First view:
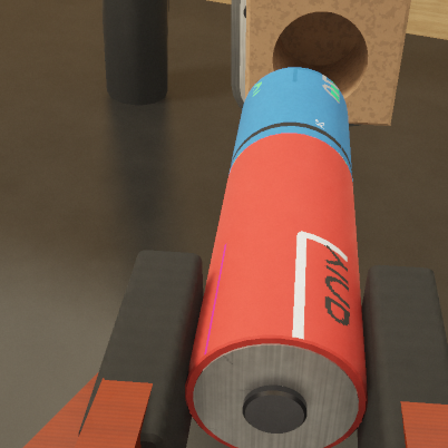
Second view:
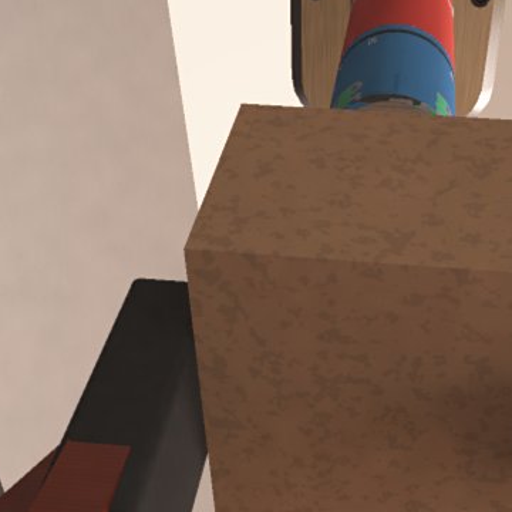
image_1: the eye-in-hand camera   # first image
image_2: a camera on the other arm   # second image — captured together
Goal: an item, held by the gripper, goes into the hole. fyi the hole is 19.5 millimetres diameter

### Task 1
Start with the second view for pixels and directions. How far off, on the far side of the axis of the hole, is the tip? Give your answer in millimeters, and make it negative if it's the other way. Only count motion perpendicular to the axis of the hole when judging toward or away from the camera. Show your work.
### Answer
The second view: tip at (388, 158), hole at (377, 250)
The first view: tip at (294, 118), hole at (319, 60)
Let g be the gap along the axis, d the offset away from the second view's camera, and s the offset to the right in the second view
s ≈ 0.2 mm
In the second view it looks 12.4 mm out along the axis: 0.58 g - 0.81 d = 12.4
In the first view it looks -4.3 mm across the axis (right is positive): -1.0 d + 0.06 s = -4.3
Solving: g = 27.4 mm, d = 4.3 mm
Answer: 4.3
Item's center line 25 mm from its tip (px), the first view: (289, 194)
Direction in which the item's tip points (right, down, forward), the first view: [0.07, -0.65, 0.76]
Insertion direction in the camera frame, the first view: [0.07, -0.65, 0.76]
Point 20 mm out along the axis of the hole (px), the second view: (386, 157)
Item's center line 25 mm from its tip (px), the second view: (395, 79)
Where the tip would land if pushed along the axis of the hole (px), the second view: (376, 282)
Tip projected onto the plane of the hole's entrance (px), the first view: (298, 59)

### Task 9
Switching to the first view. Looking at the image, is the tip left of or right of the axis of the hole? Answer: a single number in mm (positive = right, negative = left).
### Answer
-4.4
